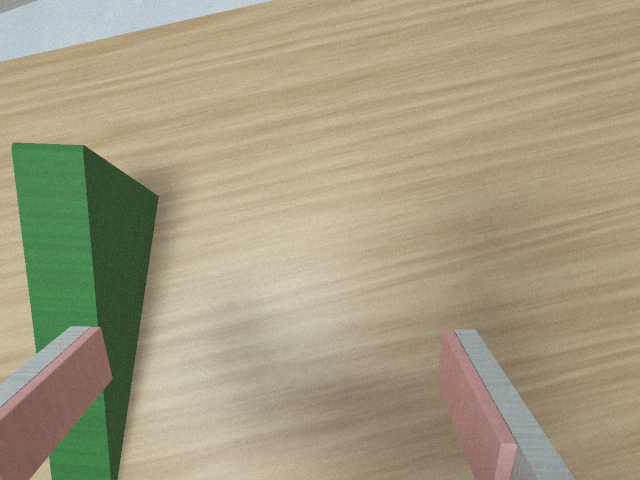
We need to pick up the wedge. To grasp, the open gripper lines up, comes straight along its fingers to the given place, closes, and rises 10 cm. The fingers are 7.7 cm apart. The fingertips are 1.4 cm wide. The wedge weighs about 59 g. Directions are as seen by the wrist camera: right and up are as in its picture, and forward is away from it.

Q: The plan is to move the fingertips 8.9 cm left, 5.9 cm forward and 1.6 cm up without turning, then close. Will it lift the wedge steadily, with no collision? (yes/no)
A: yes
